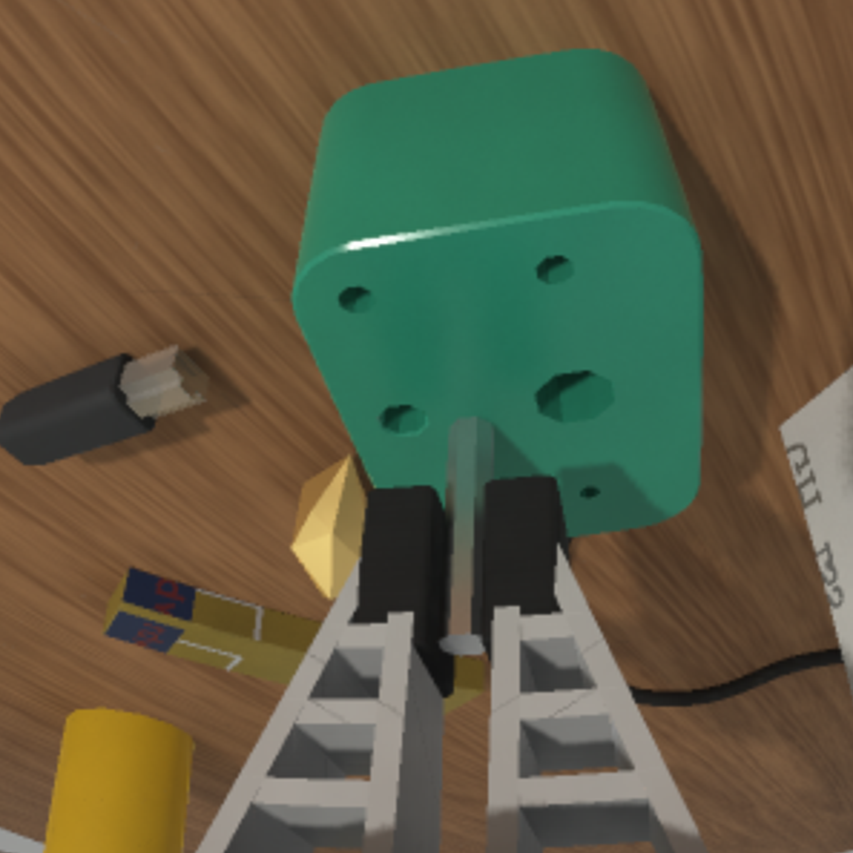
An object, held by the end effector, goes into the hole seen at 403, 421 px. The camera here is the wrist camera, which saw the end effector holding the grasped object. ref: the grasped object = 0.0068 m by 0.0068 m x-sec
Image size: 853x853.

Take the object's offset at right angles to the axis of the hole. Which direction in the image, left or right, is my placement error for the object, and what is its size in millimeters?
Right, 11 mm

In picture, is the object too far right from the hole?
Yes

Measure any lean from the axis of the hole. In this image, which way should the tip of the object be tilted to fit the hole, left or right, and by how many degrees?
Left, 3 degrees

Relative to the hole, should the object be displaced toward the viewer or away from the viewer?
Toward the viewer
